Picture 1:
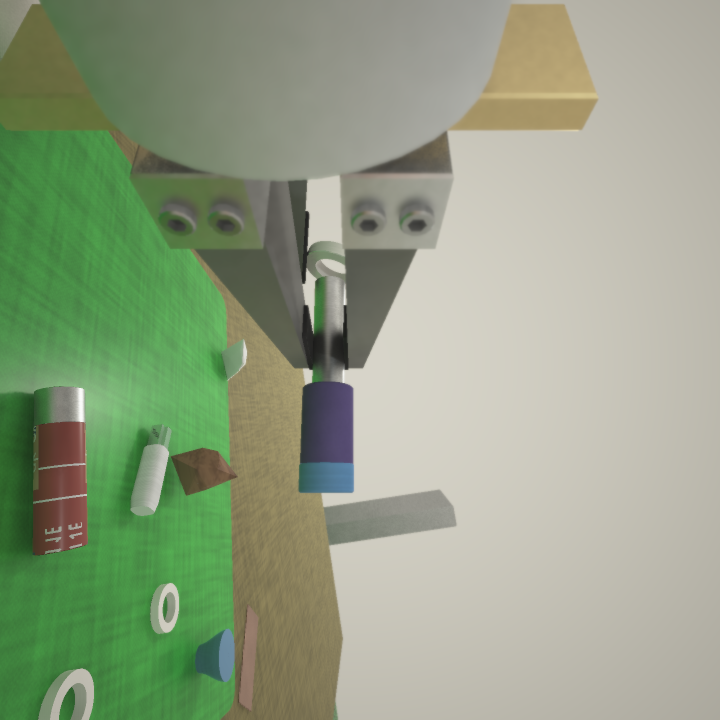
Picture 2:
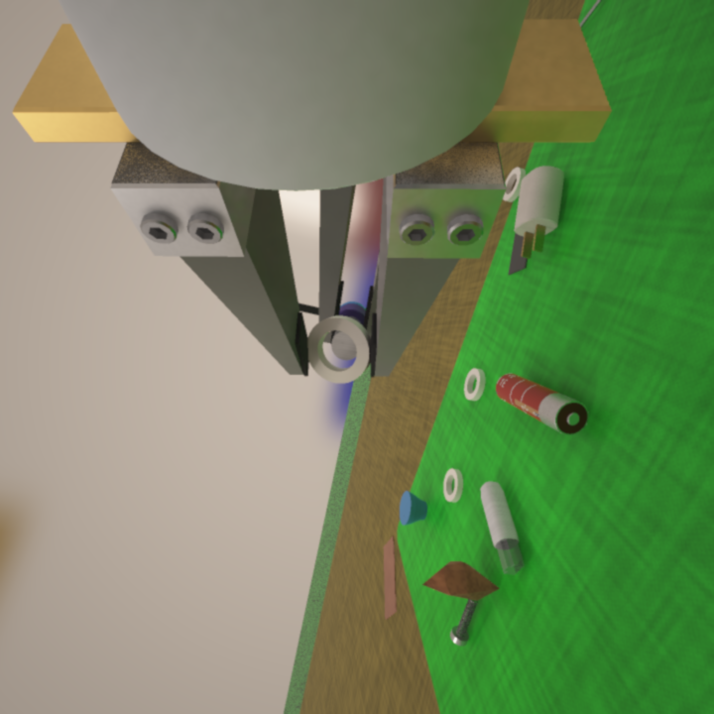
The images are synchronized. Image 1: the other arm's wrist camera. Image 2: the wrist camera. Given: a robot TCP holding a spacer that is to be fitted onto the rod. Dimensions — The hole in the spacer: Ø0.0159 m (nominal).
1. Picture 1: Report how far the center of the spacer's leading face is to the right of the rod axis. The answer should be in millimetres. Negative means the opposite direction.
2
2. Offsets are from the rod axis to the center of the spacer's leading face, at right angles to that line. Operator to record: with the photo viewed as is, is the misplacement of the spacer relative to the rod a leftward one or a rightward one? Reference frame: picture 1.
Rightward
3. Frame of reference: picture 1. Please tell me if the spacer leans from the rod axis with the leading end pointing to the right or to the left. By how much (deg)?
18° left
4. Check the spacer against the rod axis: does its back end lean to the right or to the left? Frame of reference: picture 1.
Right
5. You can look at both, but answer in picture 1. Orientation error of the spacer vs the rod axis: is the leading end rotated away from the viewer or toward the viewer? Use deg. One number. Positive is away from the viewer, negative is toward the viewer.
-3
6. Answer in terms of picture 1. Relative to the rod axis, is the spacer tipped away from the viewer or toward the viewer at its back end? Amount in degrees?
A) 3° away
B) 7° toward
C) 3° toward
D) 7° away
A
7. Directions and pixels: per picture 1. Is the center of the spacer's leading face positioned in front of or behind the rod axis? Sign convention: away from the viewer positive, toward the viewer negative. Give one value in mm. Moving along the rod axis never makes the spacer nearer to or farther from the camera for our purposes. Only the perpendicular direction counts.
0
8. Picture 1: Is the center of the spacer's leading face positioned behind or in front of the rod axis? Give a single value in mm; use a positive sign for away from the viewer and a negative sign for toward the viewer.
0
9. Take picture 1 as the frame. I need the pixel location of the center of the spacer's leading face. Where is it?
[334, 271]
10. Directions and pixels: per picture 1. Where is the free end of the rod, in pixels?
[329, 283]
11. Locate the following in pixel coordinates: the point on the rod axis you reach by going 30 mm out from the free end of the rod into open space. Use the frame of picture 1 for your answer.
[331, 218]
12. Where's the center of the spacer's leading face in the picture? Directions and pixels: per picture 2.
[341, 348]
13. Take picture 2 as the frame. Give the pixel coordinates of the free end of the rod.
[346, 345]
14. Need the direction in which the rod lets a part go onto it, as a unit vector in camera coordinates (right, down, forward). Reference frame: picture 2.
[0.03, -0.23, 0.97]
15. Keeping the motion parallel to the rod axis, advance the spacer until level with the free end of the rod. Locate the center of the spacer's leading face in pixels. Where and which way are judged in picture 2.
[342, 345]
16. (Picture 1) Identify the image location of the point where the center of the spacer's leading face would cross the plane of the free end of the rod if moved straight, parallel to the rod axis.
[333, 283]
